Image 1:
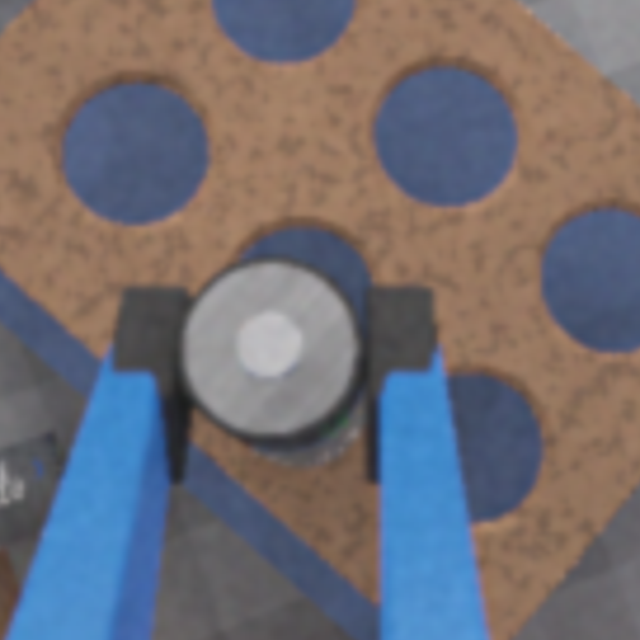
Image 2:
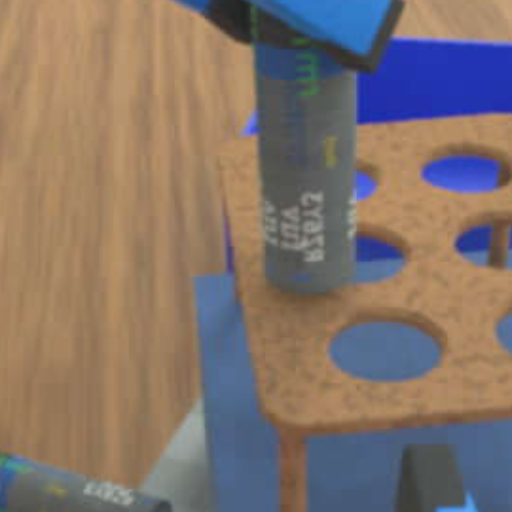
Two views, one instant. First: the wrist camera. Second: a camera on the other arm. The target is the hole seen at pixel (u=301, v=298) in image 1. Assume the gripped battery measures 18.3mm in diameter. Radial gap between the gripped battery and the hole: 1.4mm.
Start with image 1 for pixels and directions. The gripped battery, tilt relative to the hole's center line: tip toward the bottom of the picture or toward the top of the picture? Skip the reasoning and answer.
down
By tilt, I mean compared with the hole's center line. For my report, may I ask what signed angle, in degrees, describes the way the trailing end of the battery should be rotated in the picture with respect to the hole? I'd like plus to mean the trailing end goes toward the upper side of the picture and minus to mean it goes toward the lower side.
-2°
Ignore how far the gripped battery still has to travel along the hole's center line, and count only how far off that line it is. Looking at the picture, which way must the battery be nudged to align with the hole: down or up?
Up
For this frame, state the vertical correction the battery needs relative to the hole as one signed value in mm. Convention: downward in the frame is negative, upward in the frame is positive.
+14.4 mm
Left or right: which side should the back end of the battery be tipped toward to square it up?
Right
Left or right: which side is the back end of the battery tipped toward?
Left
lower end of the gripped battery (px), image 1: [301, 400]
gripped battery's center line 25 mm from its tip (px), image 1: [291, 384]
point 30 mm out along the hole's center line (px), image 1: [306, 272]
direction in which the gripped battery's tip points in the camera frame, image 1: [0.00, 0.21, 0.98]
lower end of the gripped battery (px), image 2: [309, 272]
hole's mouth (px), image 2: [354, 252]
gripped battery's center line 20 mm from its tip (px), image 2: [307, 180]
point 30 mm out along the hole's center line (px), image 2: [359, 118]
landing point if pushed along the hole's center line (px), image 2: [309, 281]
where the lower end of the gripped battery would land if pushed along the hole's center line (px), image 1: [301, 401]
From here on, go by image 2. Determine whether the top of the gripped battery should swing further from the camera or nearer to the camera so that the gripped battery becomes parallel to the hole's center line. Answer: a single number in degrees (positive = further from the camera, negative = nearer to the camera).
-4
